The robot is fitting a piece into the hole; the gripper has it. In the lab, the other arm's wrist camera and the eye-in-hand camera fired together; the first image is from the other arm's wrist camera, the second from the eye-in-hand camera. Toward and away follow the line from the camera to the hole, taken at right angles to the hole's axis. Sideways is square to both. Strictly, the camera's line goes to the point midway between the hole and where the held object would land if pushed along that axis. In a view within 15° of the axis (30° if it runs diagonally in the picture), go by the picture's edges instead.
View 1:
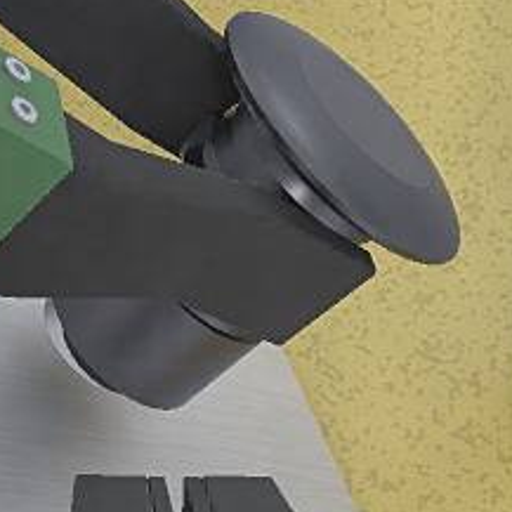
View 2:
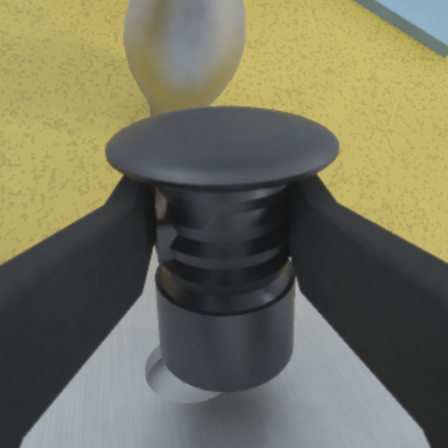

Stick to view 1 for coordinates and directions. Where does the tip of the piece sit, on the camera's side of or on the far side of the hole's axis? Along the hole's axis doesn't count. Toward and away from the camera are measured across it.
camera's side
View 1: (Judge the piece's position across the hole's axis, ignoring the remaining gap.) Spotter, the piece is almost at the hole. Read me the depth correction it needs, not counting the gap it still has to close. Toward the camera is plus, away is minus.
-12.1 mm
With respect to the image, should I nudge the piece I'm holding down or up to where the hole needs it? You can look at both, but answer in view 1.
up
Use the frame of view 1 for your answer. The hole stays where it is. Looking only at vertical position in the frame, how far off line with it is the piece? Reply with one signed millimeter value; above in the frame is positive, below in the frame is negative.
-2.8 mm
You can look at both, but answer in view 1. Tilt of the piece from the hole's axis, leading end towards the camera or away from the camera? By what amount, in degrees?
towards, 1°
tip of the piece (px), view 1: (103, 350)
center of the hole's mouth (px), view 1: (95, 339)
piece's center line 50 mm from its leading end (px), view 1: (275, 196)
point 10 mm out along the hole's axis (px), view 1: (124, 313)
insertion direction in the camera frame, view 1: [-0.61, 0.57, 0.56]
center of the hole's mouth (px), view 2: (191, 365)
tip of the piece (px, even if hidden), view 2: (227, 359)
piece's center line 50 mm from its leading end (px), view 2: (223, 204)
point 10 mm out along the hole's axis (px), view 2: (190, 338)
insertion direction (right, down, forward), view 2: [0.00, 0.95, 0.32]
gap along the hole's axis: 7.3 mm
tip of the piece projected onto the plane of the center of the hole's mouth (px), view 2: (227, 378)
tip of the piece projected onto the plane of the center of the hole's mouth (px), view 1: (82, 370)
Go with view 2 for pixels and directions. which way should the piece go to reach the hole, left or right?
left
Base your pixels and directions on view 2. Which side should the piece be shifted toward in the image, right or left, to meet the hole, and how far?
Left, 10.8 mm
